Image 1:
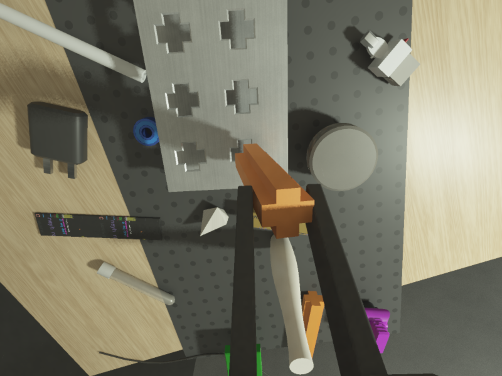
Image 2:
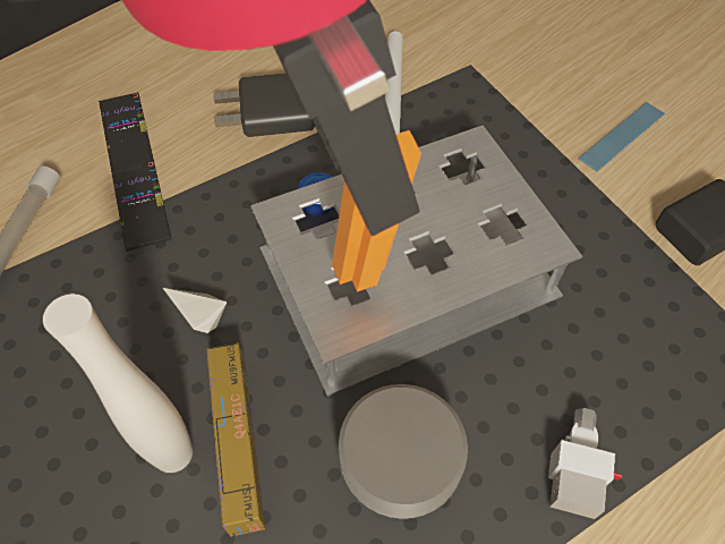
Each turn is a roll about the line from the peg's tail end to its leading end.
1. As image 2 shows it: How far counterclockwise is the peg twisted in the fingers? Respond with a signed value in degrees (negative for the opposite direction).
0
